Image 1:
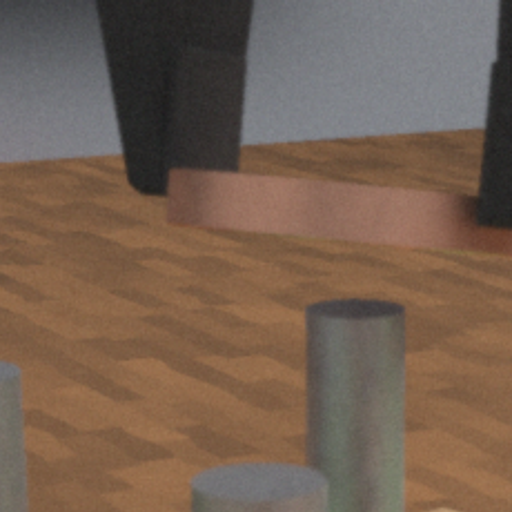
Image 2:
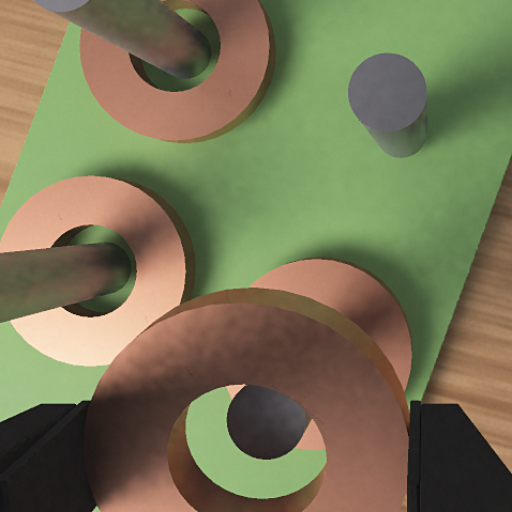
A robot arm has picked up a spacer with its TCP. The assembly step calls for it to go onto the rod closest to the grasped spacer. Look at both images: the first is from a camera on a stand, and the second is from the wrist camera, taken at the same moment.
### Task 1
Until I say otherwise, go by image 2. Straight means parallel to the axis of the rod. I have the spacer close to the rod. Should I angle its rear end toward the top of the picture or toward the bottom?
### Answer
Top

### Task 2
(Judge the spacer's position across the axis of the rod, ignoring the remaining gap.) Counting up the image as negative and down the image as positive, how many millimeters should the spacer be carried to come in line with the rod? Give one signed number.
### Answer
+1.1 mm

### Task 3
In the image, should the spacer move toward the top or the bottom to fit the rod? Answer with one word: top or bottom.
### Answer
bottom

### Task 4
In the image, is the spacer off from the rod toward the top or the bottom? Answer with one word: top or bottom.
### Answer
top

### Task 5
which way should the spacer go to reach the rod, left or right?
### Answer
left
